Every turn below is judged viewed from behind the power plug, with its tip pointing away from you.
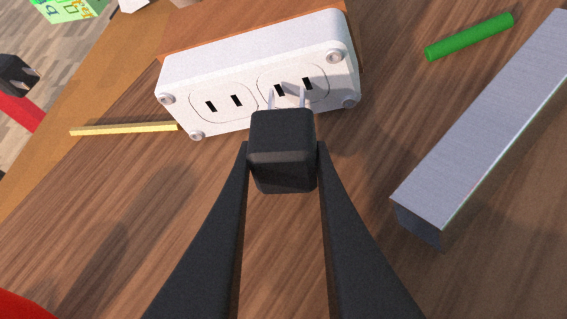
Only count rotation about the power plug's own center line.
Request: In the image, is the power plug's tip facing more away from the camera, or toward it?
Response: away

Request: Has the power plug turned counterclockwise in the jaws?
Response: yes
